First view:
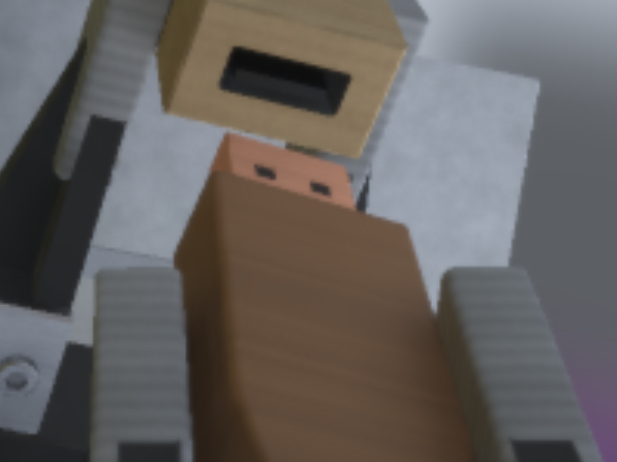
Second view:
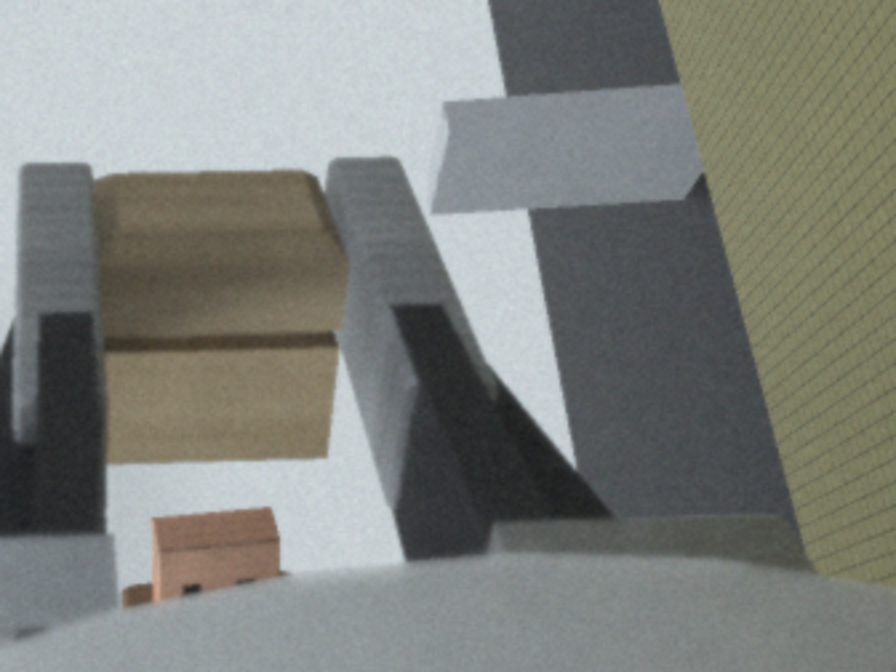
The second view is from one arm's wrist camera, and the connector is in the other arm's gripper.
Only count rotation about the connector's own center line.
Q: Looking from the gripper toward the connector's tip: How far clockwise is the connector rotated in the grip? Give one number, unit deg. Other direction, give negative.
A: 19
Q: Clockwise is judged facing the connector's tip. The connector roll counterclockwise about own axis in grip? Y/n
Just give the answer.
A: yes
